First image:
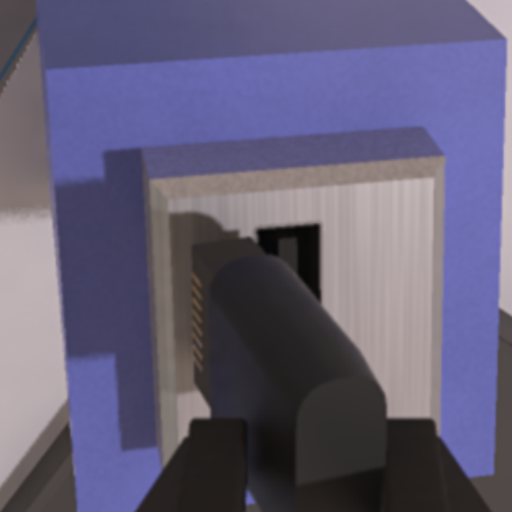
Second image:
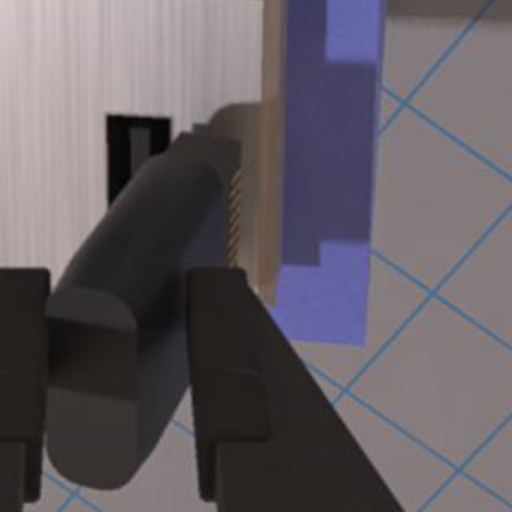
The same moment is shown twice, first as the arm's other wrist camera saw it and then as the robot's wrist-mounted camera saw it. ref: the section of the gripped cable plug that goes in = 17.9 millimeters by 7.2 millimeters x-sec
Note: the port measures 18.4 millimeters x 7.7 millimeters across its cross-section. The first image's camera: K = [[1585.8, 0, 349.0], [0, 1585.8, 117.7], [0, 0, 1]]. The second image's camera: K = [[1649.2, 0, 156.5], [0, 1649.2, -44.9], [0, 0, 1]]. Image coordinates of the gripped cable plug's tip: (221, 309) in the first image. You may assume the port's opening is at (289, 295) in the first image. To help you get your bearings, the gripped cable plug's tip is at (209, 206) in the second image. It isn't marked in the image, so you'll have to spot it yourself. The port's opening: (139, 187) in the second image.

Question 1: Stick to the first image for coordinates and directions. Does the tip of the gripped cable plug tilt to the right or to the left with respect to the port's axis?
left
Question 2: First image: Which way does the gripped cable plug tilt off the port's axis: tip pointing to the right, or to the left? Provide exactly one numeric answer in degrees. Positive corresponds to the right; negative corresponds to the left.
-9
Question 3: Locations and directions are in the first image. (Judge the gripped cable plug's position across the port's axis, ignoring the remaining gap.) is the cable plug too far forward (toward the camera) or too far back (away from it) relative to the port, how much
too far forward, 2.7 mm
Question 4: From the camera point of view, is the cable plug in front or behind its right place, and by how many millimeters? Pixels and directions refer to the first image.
In front, 2.7 mm
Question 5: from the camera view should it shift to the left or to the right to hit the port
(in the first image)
to the right
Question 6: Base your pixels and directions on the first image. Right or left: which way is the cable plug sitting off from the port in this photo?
left
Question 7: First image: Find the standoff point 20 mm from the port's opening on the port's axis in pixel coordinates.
(321, 376)
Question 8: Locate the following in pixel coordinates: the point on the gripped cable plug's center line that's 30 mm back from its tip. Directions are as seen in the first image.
(309, 433)
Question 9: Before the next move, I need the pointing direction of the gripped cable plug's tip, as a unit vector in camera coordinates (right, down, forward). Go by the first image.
[-0.37, -0.31, 0.88]
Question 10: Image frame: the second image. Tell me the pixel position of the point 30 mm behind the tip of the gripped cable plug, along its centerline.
(122, 341)
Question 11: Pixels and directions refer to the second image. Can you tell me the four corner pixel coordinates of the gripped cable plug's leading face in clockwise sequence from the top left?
(181, 130), (242, 139), (237, 280), (178, 269)
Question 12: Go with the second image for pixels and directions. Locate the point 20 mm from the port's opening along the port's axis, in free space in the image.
(108, 272)
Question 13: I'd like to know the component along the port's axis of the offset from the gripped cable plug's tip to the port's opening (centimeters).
0.26 cm
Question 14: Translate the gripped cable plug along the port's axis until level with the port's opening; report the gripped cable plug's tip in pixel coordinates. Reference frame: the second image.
(212, 195)
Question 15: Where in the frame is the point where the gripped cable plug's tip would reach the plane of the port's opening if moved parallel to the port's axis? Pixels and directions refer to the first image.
(218, 299)
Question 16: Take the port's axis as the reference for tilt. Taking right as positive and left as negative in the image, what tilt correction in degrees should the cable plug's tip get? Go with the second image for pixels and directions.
-9°
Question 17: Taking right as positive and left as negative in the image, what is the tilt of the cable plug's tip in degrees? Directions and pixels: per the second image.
9°
